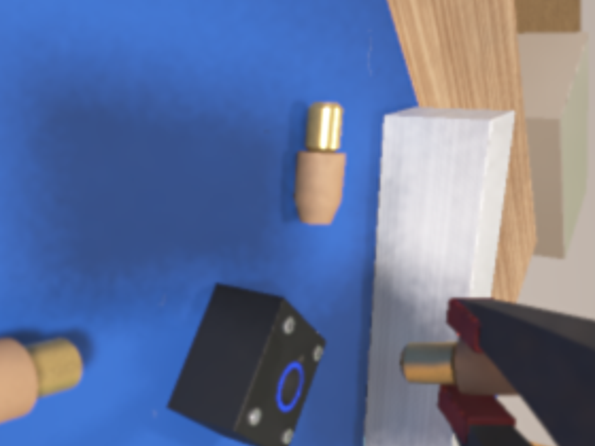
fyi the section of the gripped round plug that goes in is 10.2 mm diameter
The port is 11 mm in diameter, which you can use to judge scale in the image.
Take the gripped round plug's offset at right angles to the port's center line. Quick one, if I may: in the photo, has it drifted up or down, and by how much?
Up, 14 mm
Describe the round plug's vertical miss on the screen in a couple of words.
Too far up
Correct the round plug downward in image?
Yes
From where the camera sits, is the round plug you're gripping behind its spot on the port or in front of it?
In front
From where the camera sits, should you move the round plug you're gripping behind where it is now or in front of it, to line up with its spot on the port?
Behind
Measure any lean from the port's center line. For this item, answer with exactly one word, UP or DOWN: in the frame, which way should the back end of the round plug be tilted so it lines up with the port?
DOWN
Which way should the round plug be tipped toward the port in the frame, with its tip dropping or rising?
rising
